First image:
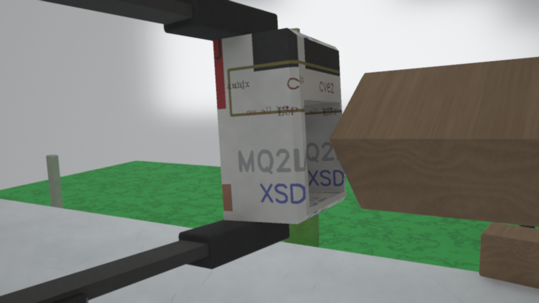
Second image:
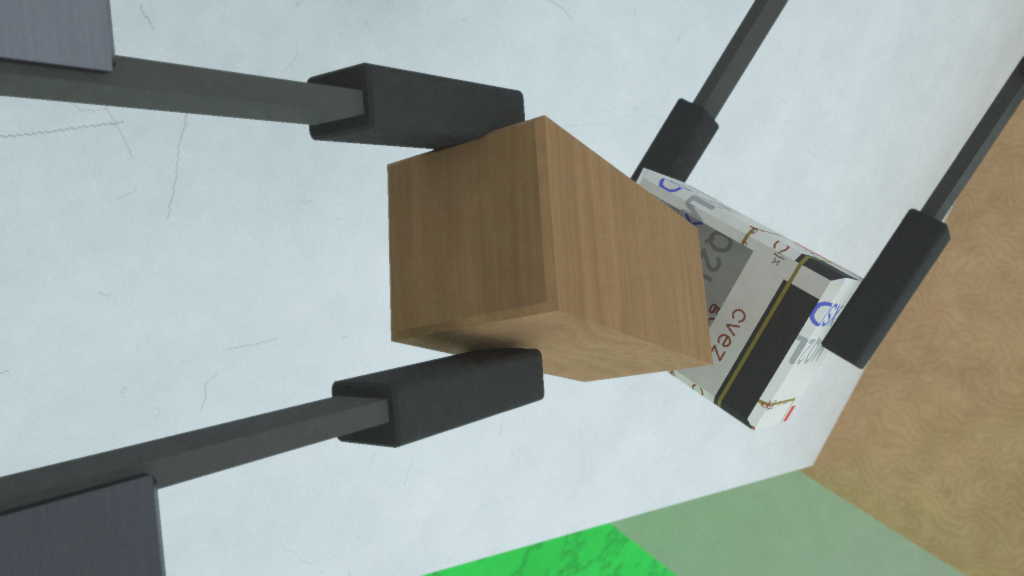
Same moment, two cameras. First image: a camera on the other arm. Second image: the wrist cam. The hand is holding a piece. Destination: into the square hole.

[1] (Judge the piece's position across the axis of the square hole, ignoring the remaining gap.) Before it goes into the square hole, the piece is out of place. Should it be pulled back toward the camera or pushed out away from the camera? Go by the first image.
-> Pulled back
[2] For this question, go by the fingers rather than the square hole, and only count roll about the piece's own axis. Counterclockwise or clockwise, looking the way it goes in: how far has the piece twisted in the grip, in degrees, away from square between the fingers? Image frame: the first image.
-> counterclockwise, 8 degrees
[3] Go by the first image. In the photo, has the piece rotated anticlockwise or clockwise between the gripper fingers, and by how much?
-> It has rotated 8° anticlockwise between the fingers.
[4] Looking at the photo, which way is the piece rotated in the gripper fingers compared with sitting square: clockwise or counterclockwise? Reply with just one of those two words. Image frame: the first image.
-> counterclockwise
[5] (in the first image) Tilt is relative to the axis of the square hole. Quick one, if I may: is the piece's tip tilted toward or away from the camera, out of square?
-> Away
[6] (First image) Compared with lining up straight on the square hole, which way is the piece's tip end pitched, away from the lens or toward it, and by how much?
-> Away from the lens, 9°
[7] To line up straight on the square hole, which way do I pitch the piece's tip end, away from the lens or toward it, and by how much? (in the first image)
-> Toward the lens, 9°
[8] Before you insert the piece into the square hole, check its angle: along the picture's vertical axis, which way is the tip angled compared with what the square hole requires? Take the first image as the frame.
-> Up
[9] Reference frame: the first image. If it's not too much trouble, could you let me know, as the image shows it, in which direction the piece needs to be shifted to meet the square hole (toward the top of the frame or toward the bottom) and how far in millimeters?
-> Toward the bottom of the frame, 2.6 mm
